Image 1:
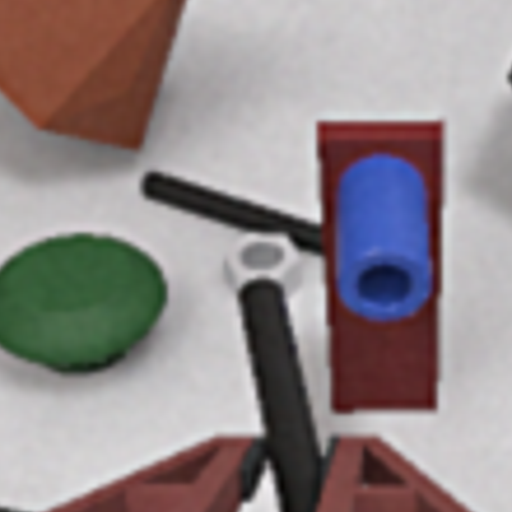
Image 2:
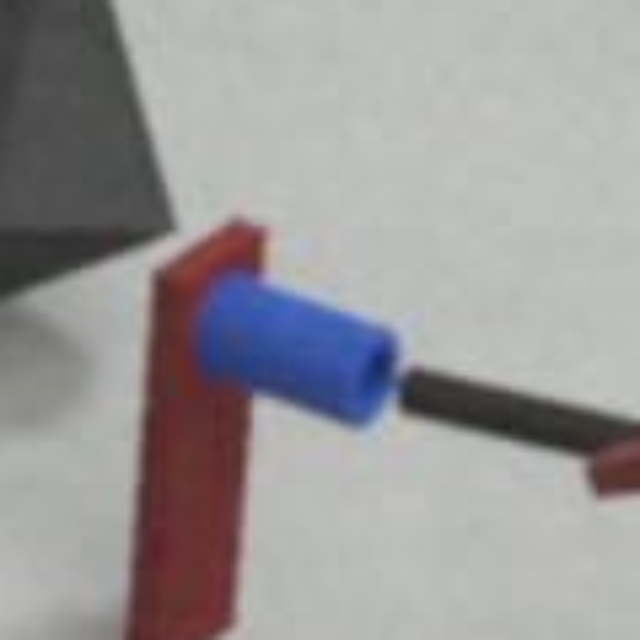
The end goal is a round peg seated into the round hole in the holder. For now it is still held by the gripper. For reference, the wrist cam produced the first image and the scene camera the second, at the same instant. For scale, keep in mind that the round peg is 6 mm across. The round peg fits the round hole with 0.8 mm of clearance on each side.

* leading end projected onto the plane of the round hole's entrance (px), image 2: (310, 355)
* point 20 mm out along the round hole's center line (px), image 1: (387, 390)
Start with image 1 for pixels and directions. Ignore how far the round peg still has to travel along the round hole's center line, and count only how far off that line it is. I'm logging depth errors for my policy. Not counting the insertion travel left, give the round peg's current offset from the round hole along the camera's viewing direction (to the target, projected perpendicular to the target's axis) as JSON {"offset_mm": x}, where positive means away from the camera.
{"offset_mm": -9}
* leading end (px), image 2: (401, 388)
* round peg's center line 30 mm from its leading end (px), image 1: (296, 461)
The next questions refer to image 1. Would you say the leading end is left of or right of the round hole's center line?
left
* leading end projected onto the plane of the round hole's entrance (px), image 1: (263, 231)
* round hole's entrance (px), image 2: (374, 380)
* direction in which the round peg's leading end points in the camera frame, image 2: [-0.92, -0.20, 0.35]
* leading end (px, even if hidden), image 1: (260, 291)
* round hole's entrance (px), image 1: (384, 287)
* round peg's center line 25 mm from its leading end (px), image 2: (610, 439)
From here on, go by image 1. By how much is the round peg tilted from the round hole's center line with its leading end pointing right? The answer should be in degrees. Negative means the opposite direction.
-10
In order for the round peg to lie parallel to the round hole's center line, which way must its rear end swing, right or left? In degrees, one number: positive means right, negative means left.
-10
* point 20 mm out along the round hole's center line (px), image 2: (522, 434)
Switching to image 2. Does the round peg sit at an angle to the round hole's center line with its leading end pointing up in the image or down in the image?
down
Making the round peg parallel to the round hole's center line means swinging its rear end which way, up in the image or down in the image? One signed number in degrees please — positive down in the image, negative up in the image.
6
